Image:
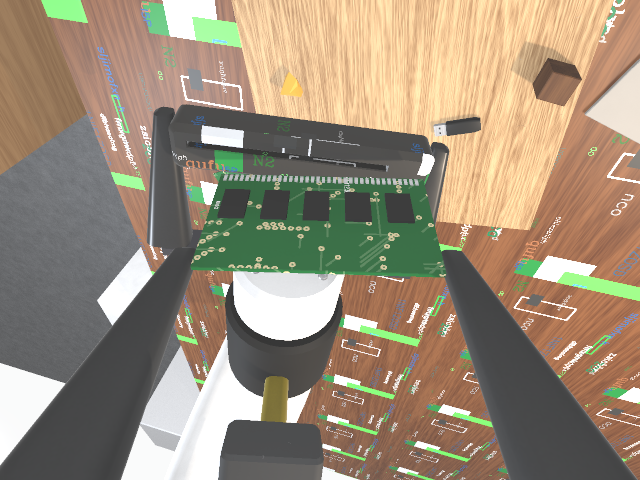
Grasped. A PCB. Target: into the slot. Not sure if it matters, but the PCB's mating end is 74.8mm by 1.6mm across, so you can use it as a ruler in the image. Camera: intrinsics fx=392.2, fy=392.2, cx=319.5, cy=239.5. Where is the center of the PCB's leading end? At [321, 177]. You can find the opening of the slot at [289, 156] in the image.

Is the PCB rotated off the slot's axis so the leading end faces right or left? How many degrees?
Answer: right, 1 degree
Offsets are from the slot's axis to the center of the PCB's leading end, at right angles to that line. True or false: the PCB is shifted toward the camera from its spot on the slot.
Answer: False
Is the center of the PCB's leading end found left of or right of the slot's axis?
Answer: right
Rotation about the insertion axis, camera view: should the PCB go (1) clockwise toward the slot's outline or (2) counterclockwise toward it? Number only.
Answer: 1
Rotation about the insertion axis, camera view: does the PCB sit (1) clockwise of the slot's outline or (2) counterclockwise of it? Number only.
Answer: 2
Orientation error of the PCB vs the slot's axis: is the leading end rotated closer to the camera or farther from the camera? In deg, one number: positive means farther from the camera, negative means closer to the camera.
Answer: -1
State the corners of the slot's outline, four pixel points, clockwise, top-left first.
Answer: [189, 142], [385, 166], [383, 170], [190, 147]
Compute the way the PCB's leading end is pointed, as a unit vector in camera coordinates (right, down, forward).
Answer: [0.03, -0.72, 0.69]
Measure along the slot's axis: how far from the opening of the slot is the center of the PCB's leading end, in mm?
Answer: 7.2 mm
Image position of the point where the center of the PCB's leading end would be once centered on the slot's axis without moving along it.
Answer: [288, 168]
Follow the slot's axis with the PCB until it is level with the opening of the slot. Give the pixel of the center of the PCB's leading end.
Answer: [322, 166]
